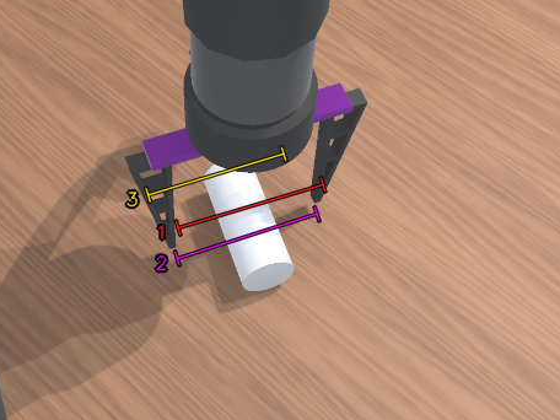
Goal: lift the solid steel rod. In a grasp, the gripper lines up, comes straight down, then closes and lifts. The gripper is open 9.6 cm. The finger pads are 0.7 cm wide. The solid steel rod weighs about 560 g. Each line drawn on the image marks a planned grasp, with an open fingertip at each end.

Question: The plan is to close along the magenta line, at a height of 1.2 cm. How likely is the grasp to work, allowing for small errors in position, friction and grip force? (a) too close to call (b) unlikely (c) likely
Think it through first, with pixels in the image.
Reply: Open fingertips: (177, 258) and (316, 213)
Way in: clear.
The fingers overlap it by 2.2 cm from their tips.
Width at the pads: 3.3 cm
Once gripped, the pads press on it head-on.
Weight: about 560 g
Center of mass: (247, 222), 0.6 cm horizontally from the middle of where it's gripped
The pads can hold that.
Answer: c
